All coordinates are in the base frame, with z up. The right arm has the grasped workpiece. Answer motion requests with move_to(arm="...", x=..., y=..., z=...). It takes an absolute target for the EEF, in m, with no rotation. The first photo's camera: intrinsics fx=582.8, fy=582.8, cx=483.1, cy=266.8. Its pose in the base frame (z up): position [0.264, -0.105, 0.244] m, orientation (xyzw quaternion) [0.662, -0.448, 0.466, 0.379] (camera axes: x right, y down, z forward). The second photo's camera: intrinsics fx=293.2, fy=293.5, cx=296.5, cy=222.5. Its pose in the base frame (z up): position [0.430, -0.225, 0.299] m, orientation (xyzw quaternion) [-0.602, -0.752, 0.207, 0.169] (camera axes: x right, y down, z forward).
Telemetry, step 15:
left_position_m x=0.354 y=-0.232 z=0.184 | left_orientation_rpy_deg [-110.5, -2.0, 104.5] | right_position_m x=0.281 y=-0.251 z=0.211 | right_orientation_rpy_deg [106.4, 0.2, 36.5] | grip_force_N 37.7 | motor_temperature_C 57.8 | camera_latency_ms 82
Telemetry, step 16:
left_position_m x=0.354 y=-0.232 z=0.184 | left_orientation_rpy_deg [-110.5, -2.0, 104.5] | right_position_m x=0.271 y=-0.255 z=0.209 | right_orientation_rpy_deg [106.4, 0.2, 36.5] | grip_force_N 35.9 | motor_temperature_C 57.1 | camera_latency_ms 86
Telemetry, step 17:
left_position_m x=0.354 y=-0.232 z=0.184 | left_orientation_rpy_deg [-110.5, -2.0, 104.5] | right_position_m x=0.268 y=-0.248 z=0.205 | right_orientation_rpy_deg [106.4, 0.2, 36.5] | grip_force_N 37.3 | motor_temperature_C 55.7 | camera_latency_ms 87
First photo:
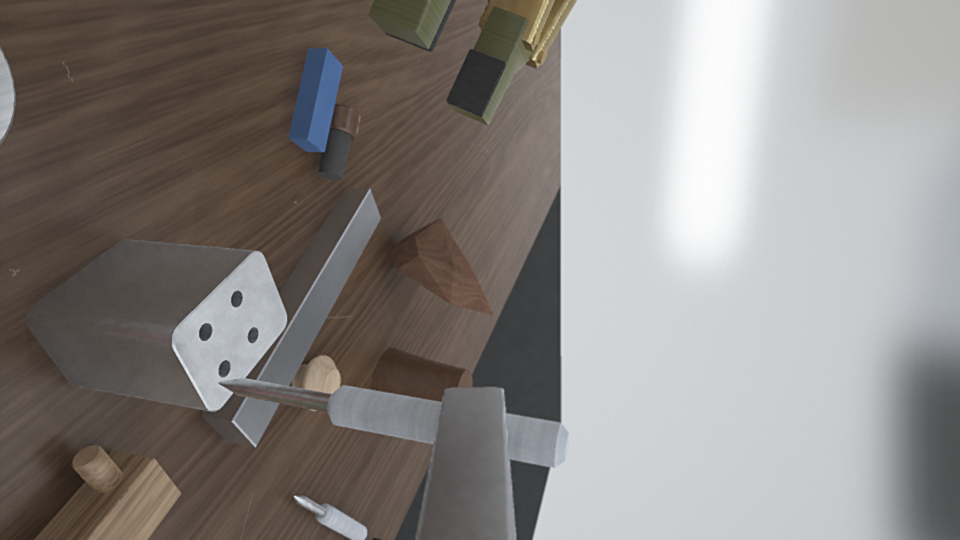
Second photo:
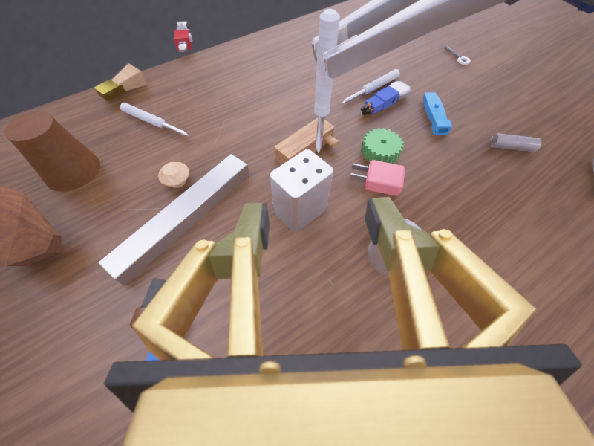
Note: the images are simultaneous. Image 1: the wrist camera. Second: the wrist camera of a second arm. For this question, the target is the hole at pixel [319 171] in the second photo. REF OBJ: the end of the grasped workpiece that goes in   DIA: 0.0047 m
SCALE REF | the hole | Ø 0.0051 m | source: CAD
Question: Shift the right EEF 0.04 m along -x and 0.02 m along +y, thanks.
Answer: move_to(arm="right", x=0.228, y=-0.228, z=0.205)
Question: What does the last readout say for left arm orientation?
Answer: [-110.5, -2.0, 104.5]
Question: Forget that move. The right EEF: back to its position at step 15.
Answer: move_to(arm="right", x=0.281, y=-0.251, z=0.211)
